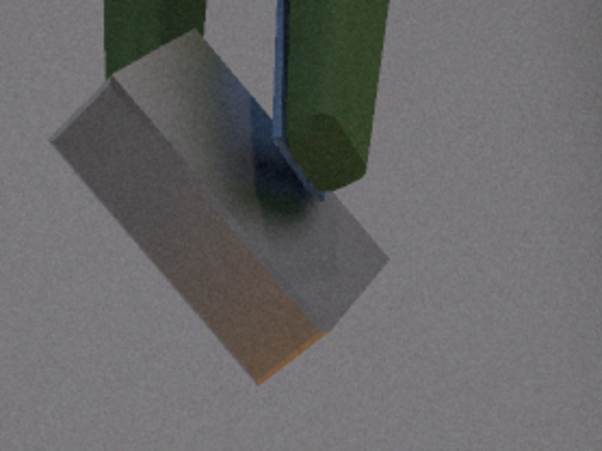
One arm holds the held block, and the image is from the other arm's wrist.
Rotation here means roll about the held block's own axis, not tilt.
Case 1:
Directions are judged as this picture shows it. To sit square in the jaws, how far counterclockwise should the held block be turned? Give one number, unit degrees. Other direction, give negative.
-19
